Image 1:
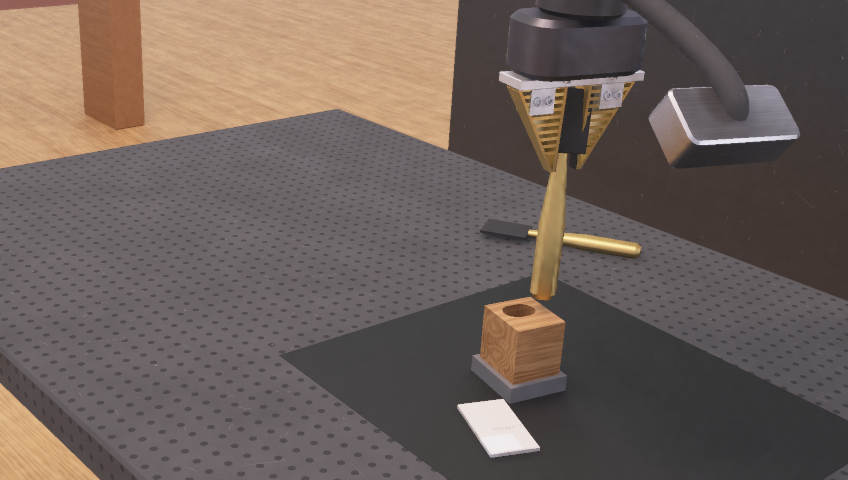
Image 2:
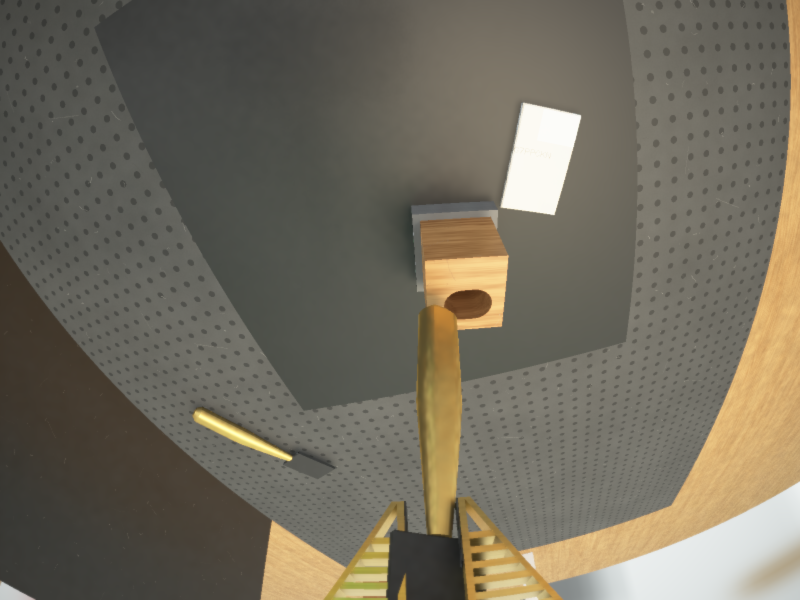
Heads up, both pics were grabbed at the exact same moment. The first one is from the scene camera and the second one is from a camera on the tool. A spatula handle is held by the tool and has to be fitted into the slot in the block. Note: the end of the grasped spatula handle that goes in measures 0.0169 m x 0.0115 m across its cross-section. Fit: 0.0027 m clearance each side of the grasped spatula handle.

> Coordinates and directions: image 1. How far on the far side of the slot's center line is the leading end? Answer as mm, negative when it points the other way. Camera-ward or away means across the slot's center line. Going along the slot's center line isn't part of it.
5.7

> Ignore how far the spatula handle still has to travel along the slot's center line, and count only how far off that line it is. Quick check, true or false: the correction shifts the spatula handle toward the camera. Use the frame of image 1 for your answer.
True

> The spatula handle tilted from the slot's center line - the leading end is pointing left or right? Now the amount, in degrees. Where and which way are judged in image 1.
1° left

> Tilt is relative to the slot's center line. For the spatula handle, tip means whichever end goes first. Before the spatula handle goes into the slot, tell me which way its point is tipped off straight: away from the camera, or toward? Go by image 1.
Toward

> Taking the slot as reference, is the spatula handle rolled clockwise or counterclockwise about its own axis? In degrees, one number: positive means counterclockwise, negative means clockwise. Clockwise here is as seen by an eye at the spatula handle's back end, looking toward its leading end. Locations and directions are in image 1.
-28

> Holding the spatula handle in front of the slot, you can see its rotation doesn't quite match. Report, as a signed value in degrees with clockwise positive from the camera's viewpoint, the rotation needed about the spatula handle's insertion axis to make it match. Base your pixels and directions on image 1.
-28 degrees

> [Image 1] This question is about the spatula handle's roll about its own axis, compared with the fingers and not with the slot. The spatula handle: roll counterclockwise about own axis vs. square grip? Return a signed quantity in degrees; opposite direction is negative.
-28
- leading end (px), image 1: (542, 298)
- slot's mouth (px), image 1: (518, 310)
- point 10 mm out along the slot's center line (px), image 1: (520, 296)
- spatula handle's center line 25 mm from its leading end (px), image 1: (547, 261)
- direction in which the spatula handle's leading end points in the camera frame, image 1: [-0.09, 0.95, 0.29]
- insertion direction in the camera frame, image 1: [-0.06, 0.92, 0.38]
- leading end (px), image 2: (437, 311)
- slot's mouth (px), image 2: (468, 304)
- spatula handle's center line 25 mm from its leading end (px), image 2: (438, 355)
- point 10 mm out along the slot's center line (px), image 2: (471, 319)
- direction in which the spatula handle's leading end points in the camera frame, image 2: [0.05, -0.66, 0.75]
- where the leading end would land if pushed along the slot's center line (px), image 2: (436, 300)
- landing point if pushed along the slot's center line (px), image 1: (540, 309)
